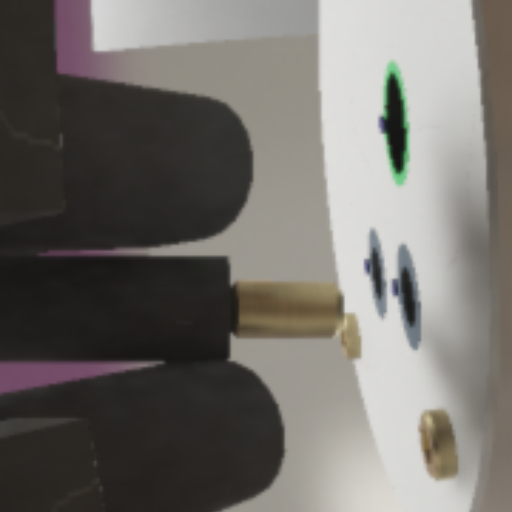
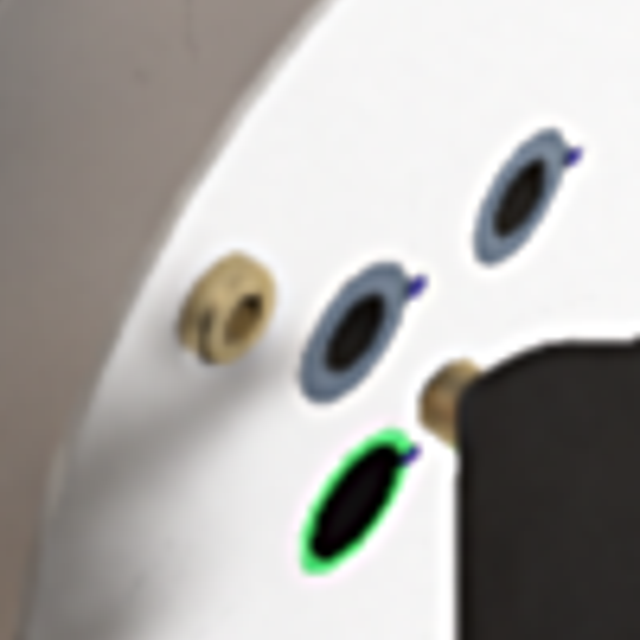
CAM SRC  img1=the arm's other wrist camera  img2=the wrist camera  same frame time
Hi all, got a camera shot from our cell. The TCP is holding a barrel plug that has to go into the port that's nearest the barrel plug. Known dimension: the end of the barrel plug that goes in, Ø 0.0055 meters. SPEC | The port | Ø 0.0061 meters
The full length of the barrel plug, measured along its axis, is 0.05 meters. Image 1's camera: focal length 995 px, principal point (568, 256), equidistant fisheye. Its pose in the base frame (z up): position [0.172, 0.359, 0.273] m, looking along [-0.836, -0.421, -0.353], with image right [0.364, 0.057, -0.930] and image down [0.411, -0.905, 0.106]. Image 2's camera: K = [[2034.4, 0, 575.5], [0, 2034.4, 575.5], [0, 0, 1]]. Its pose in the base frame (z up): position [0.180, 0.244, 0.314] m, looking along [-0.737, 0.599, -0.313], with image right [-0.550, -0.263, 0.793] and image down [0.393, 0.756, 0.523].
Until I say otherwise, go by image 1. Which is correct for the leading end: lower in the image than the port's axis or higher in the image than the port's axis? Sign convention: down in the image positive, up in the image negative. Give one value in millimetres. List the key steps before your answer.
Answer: Leading end at (341, 309), port at (408, 296)
Gap along the axis ≈ 6.8 mm
Pushed straight in, it lands at (409, 301)
Its miss has a component of 4.8 px down in the image
Scale that way ≈ 10.19 px/mm
Offset = 4.8 / 10.19 = 0.5 mm
Answer: 0.5
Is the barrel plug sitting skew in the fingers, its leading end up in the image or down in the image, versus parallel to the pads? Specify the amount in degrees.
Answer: 7 degrees down
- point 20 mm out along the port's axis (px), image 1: (205, 320)
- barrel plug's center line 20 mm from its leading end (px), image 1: (134, 309)
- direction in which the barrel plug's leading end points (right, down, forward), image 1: [0.93, 0.01, 0.38]
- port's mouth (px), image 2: (355, 333)
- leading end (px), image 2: (434, 384)
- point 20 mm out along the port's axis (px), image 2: (606, 494)
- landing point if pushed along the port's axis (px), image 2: (352, 331)
